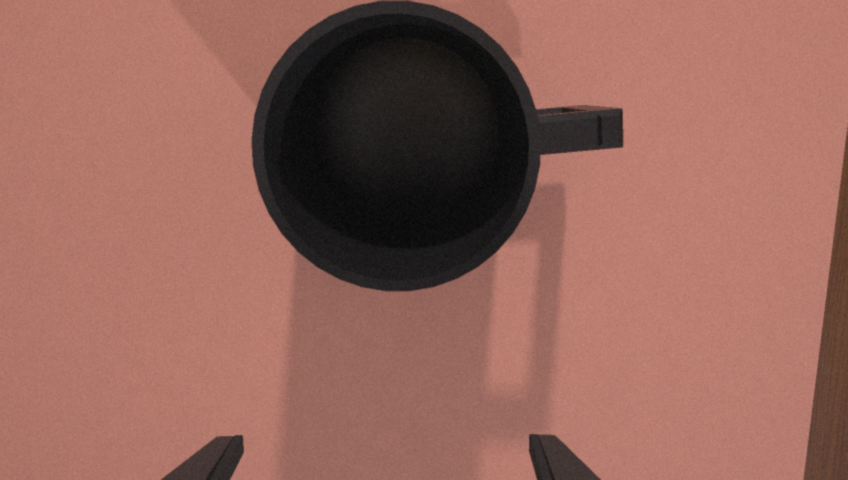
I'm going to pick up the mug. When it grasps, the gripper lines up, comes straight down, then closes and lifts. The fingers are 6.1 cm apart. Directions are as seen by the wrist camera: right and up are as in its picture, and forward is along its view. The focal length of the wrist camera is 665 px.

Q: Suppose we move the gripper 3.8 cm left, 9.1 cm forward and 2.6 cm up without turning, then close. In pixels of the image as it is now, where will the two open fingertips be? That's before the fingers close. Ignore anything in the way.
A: [206, 289] and [380, 288]

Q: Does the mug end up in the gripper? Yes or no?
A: No

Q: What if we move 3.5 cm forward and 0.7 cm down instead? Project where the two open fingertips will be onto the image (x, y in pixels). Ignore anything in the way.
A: [279, 430] and [507, 429]

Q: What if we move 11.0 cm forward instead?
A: [322, 354] and [482, 353]

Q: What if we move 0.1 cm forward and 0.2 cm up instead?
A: [245, 433] and [527, 431]
